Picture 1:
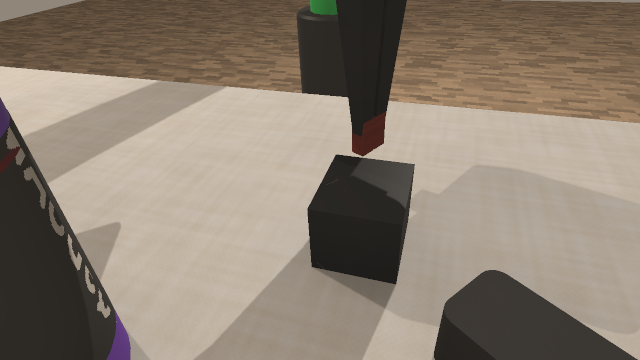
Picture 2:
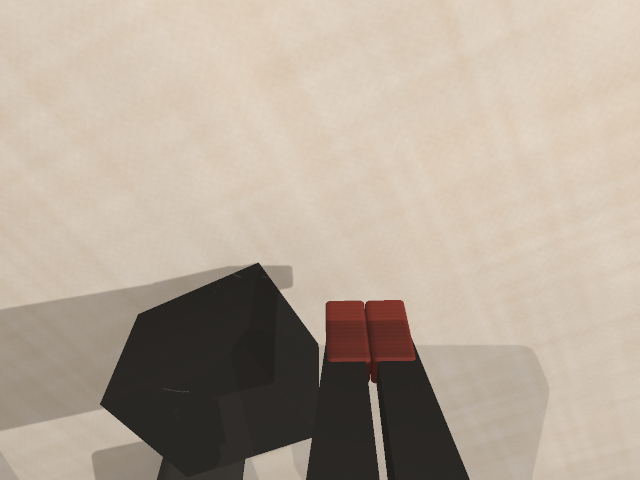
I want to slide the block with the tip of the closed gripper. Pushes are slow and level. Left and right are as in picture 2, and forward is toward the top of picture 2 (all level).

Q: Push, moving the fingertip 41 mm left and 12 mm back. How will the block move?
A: It slides, and turns counterclockwise by about 45° (seen from above).

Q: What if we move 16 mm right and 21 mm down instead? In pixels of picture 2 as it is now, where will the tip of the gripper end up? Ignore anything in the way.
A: [419, 256]
